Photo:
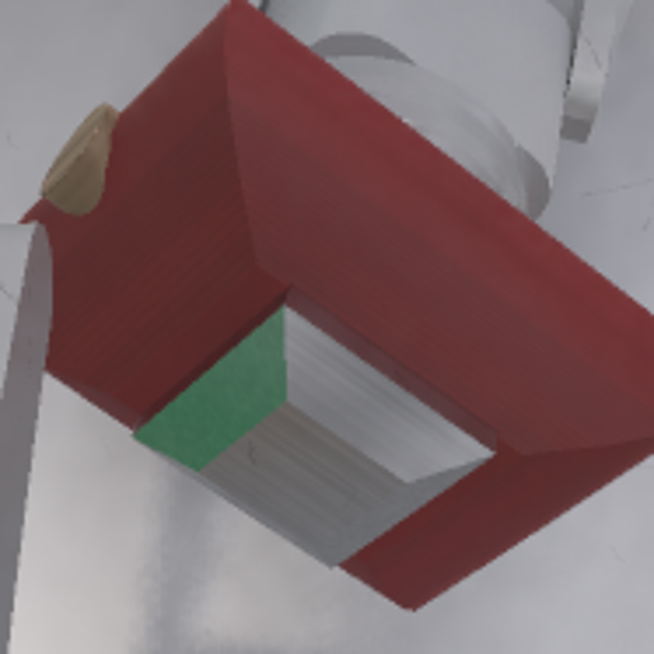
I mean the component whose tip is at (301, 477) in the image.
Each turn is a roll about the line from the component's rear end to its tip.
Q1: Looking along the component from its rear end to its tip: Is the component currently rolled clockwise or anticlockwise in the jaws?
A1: anticlockwise
